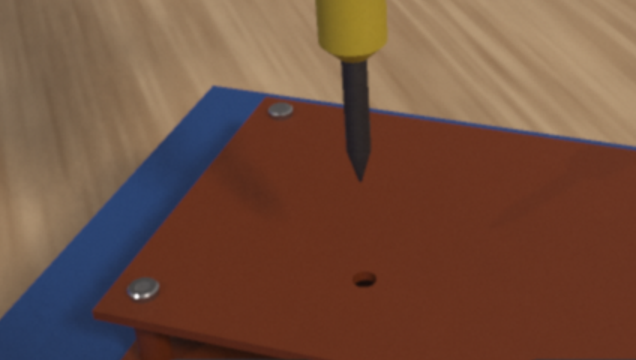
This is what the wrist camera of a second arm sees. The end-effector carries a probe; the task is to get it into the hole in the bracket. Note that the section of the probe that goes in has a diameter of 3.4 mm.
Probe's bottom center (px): [360, 180]
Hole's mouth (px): [364, 279]
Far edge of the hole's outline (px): [364, 271]
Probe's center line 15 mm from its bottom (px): [355, 85]
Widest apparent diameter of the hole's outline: 25 px
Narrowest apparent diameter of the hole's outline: 16 px
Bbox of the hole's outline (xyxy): [352, 271, 376, 287]
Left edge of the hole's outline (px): [352, 280]
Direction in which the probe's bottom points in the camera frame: [0.01, 0.83, 0.55]
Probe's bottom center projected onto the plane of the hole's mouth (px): [366, 304]
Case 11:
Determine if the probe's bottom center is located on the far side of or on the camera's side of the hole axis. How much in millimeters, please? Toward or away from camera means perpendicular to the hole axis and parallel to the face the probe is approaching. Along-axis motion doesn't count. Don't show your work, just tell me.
Camera's side, 6 mm
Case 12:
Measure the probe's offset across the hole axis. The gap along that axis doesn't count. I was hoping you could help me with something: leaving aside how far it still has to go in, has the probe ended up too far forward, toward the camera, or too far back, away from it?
forward
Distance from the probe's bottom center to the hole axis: 6 mm
